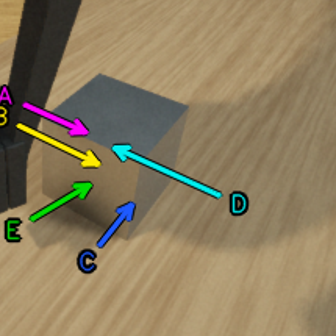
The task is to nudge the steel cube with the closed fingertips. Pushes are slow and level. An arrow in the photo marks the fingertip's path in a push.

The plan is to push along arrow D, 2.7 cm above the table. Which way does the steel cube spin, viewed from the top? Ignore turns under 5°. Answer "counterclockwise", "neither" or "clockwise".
clockwise
